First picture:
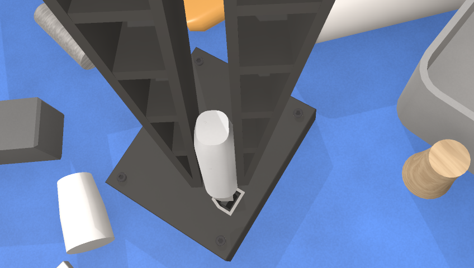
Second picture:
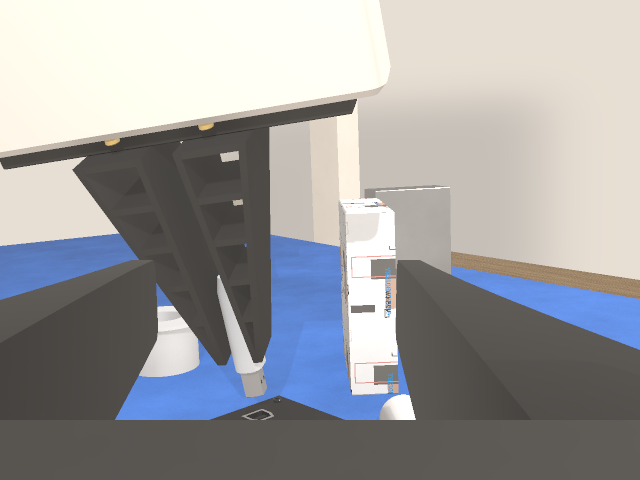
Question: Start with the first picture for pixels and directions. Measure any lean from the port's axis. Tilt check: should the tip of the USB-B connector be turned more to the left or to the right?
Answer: right
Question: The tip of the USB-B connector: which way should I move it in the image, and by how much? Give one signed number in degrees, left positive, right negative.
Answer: -6°
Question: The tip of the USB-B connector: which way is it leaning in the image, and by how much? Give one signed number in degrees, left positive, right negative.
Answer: 6°
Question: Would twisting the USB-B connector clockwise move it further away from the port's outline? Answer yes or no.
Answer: No
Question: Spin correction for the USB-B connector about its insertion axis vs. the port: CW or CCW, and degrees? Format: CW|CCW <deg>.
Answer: CW 35
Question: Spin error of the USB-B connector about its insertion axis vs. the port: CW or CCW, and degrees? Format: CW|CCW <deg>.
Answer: CCW 35
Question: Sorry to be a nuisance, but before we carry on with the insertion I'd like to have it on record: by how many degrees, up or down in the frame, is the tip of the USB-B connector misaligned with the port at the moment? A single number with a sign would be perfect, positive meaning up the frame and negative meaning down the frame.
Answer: -10°
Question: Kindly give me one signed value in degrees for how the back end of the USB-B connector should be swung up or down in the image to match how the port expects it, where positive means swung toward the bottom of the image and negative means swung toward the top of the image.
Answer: +10°
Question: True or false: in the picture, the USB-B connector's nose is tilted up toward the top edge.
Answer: False
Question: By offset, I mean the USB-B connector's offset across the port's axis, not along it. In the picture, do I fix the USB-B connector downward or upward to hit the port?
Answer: Fix it downward in the picture.
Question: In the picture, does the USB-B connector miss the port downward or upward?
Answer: It misses upward in the picture.
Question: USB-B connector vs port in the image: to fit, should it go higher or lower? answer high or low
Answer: low
